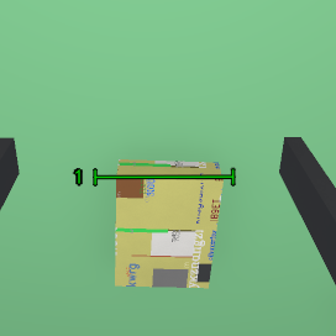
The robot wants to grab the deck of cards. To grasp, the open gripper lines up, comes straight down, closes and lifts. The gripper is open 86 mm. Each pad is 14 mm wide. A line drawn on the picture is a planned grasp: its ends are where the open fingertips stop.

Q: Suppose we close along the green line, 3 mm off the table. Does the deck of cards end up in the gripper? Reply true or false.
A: true
